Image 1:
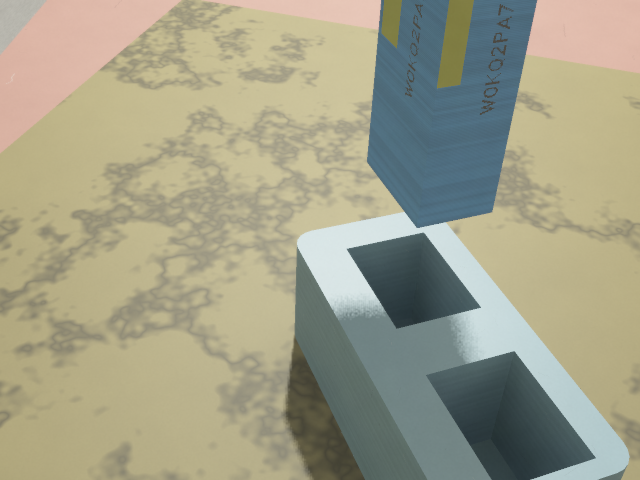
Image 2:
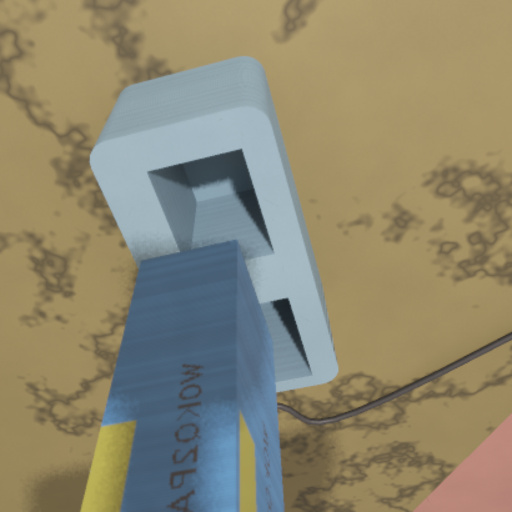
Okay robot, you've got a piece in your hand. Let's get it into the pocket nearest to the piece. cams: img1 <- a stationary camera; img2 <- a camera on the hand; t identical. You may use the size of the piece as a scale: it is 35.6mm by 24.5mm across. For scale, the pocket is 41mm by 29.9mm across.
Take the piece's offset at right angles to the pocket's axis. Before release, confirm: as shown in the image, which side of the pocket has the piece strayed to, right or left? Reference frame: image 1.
Right
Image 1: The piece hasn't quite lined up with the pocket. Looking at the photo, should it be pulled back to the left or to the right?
It should be pulled back to the left.
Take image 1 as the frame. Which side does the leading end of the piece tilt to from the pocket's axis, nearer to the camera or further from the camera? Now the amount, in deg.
0.0°
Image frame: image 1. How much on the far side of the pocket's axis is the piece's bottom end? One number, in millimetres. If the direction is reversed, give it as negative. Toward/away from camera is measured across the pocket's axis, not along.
-1
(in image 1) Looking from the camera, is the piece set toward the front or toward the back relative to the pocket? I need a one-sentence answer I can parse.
It is set toward the front.
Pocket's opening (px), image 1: (411, 277)
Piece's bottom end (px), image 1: (426, 188)
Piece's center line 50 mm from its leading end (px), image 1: (449, 33)
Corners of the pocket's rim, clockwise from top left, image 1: (346, 248), (423, 232), (481, 307), (396, 328)
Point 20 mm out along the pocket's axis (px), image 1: (418, 229)
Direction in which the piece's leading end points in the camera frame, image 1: [-0.04, 0.78, 0.62]
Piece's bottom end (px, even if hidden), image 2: (210, 300)
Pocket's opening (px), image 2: (213, 214)
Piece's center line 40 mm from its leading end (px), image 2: (200, 450)
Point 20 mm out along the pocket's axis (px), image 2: (210, 255)
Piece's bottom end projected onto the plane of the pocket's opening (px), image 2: (215, 217)
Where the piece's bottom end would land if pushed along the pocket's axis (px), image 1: (413, 279)
